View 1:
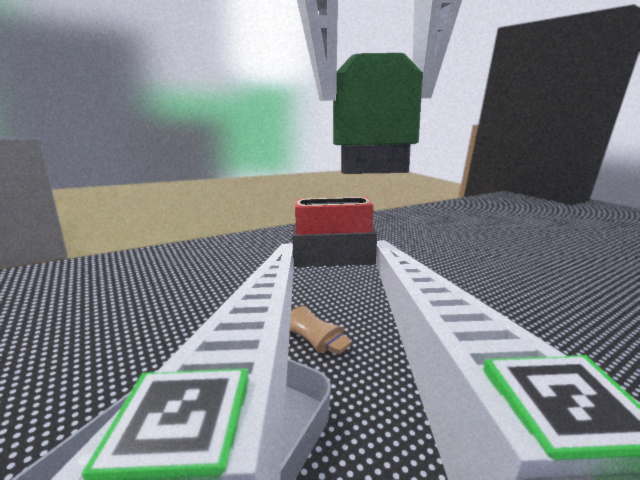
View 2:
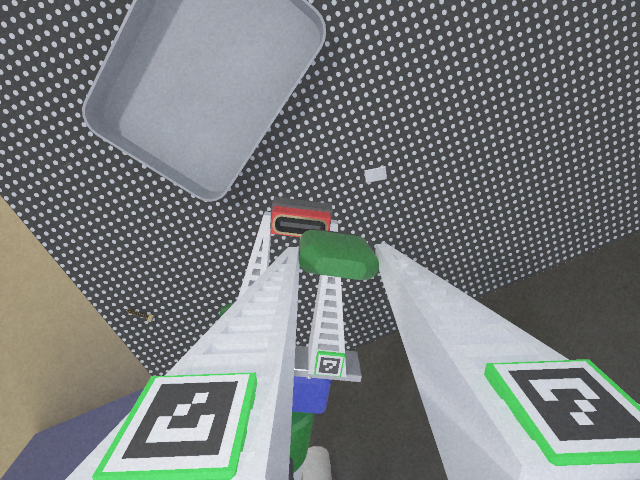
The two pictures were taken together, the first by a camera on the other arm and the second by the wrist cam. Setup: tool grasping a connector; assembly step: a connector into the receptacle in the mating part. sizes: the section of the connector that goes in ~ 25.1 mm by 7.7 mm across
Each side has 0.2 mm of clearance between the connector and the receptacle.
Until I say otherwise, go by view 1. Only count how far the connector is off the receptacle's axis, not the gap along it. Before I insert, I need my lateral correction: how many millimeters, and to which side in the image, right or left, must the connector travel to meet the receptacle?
15.6 mm, left
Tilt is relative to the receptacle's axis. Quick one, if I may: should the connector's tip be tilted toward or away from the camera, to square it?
Away
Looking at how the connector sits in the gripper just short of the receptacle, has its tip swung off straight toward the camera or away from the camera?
Its tip has swung 5.7° toward the camera.
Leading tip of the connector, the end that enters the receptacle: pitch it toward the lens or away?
Away
